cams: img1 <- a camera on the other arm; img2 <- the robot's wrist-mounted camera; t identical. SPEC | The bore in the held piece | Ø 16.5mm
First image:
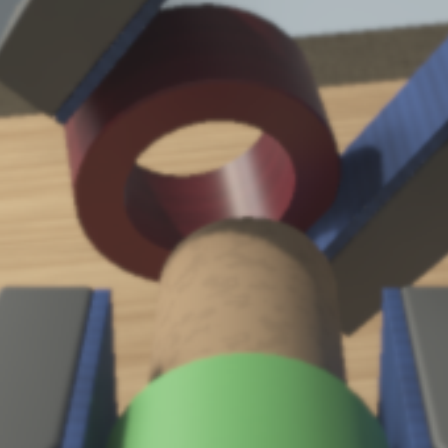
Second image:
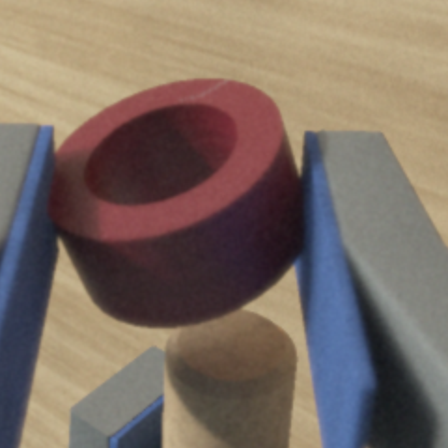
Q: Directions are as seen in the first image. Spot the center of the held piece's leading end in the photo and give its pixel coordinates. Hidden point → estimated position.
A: [209, 191]
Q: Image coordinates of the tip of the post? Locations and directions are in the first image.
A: [247, 289]
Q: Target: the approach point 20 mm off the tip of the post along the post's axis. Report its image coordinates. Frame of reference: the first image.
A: [247, 193]
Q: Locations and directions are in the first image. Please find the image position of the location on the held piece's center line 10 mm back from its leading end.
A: [194, 126]
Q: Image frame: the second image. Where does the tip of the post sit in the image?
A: [231, 342]
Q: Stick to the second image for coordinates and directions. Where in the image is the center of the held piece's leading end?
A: [195, 239]
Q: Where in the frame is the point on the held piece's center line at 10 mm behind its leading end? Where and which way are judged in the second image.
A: [166, 169]
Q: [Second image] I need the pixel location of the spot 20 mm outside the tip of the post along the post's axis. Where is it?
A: [240, 195]
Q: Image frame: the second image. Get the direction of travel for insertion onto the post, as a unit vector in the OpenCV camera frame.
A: [-0.03, 0.89, 0.46]
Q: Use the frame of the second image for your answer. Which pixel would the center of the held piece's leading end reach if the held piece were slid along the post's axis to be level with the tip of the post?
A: [191, 341]
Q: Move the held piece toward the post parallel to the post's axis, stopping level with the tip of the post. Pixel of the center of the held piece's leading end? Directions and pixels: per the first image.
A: [206, 259]
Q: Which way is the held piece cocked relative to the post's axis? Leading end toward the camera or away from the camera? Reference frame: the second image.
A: away
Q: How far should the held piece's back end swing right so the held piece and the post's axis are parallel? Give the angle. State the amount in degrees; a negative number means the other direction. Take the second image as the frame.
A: 18
